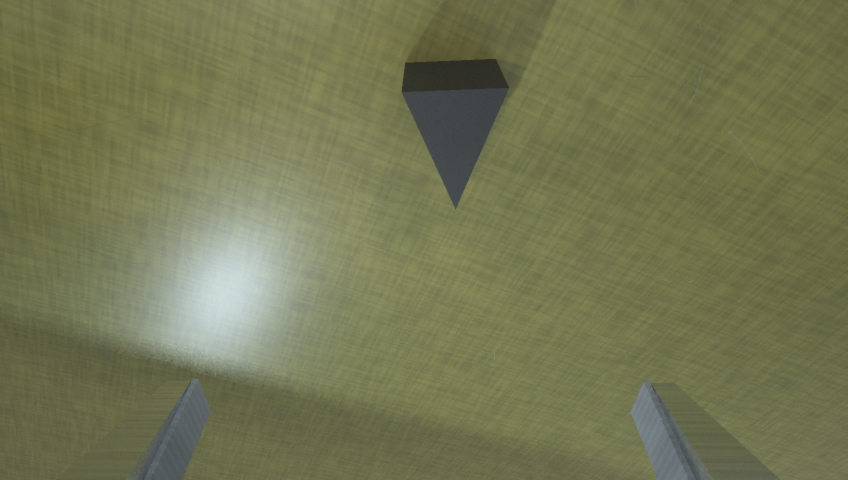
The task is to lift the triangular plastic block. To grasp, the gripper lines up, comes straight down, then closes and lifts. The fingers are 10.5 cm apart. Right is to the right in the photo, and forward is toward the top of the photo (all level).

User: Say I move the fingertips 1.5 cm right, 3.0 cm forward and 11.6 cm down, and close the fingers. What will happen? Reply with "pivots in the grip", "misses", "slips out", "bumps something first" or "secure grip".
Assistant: secure grip

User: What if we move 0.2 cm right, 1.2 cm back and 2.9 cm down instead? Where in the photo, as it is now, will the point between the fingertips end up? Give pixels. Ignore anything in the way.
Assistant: [427, 340]

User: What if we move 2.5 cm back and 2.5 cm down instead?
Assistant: [422, 379]

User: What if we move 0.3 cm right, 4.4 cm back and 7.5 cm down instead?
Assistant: [430, 312]

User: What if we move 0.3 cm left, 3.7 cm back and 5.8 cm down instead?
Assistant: [414, 328]

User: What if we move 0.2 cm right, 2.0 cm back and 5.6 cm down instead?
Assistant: [427, 300]

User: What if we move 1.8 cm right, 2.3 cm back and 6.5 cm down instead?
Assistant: [470, 290]

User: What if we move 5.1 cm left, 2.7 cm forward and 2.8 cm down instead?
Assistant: [222, 239]

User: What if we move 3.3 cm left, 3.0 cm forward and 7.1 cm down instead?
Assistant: [323, 155]
